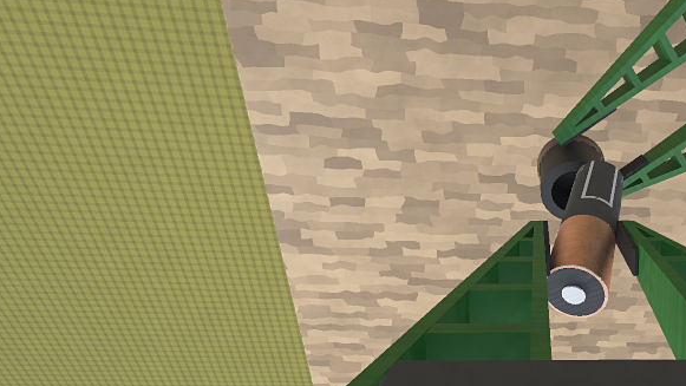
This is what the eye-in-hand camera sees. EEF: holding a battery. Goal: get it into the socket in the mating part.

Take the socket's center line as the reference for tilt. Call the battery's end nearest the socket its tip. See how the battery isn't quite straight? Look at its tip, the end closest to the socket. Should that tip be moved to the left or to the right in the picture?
Left
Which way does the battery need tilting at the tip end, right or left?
Left
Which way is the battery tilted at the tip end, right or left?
Right
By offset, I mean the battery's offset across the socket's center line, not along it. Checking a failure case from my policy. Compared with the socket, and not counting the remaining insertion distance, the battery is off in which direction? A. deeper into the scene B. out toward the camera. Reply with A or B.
B
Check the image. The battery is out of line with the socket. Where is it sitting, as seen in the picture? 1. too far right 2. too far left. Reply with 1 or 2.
1
